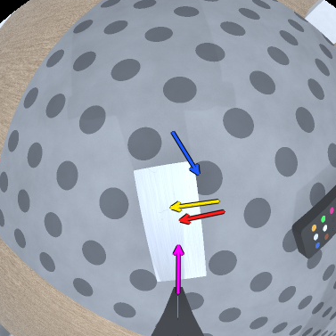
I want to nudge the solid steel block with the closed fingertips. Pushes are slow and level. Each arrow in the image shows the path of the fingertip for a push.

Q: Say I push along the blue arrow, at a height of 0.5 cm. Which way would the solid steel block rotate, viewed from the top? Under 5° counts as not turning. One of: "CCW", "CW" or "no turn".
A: CW
